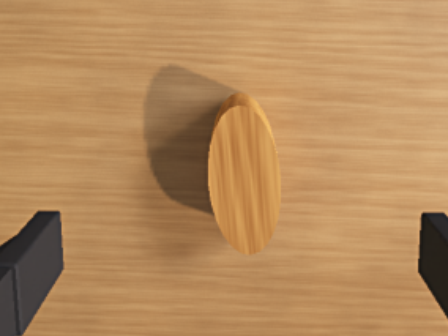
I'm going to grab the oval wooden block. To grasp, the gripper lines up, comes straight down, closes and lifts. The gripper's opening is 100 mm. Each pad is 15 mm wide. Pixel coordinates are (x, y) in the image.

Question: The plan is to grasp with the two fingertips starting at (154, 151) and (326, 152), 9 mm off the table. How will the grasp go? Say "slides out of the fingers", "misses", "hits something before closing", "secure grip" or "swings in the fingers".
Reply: secure grip
